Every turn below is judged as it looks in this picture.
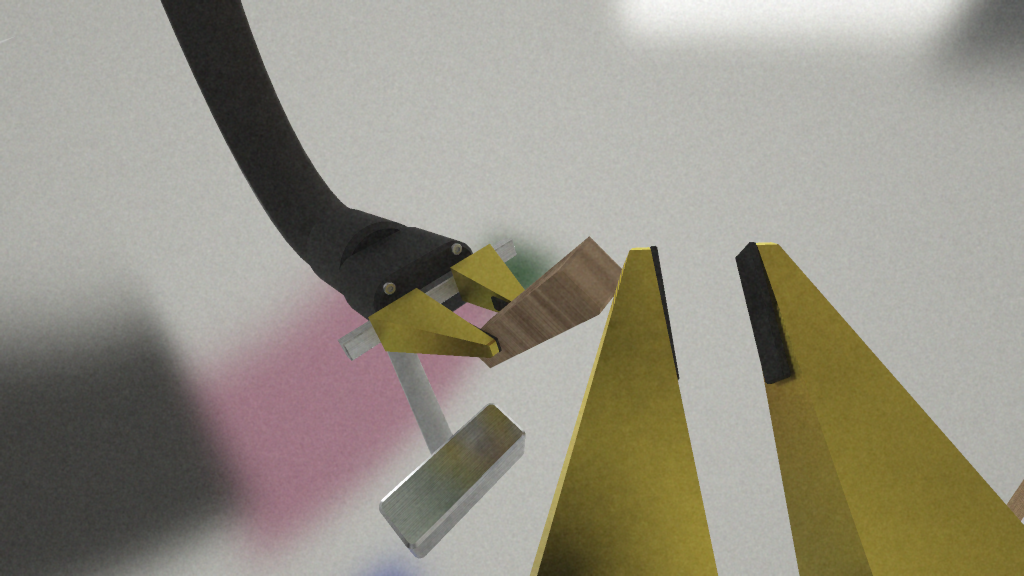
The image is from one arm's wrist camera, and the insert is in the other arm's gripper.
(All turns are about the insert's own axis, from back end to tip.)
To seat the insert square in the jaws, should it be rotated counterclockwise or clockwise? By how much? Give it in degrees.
clockwise, 11°

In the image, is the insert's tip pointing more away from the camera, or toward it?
toward
